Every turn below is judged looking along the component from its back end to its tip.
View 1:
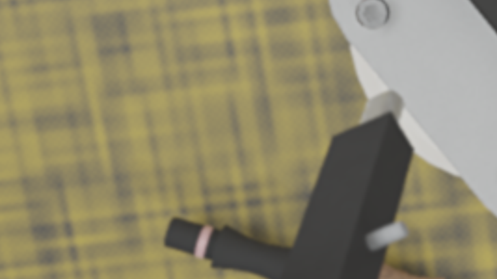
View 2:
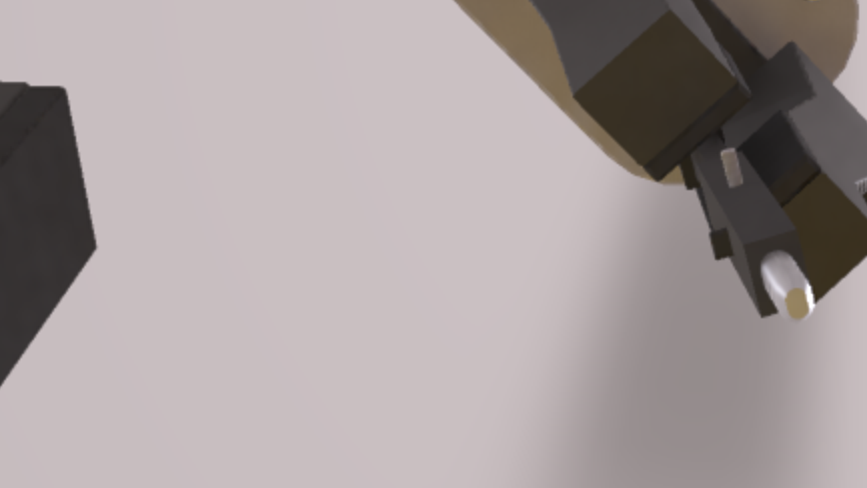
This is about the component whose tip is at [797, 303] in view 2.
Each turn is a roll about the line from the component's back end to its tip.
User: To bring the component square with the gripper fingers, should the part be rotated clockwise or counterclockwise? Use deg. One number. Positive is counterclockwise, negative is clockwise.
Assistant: -28.4
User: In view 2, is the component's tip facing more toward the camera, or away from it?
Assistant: toward
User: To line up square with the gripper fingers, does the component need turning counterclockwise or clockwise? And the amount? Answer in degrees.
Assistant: 28.4° clockwise
